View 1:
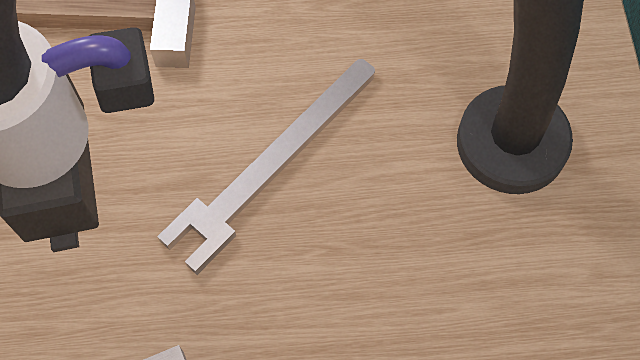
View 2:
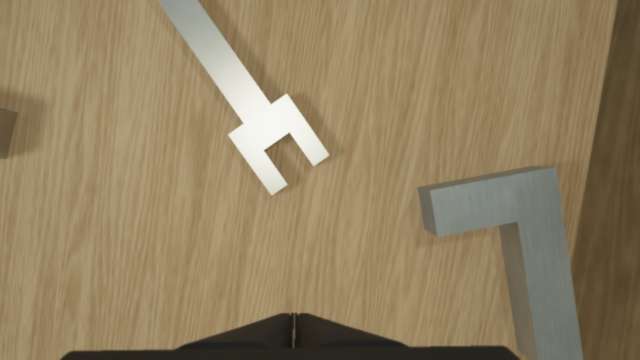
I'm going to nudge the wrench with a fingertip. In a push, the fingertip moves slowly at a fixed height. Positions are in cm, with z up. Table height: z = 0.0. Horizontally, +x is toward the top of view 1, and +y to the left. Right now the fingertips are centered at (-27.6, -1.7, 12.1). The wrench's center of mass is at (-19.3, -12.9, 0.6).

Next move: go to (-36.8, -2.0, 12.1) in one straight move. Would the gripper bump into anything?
No
